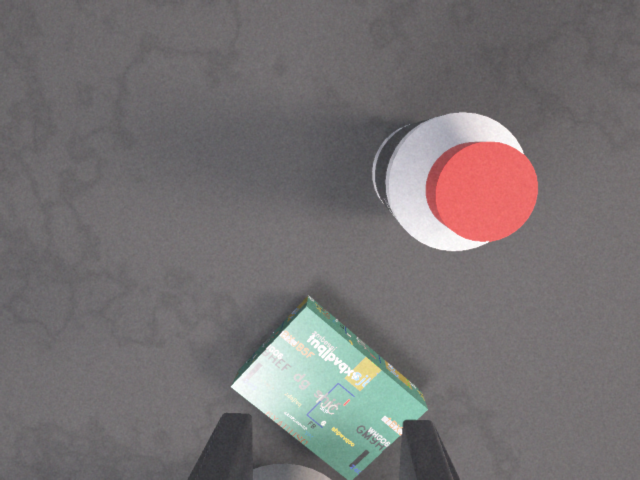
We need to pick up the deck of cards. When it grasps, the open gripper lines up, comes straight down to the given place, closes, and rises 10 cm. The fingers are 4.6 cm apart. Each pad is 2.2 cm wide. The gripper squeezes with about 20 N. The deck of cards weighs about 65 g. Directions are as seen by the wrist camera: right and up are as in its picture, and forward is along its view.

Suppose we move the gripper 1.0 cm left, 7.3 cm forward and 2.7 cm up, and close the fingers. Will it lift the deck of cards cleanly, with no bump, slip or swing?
No.
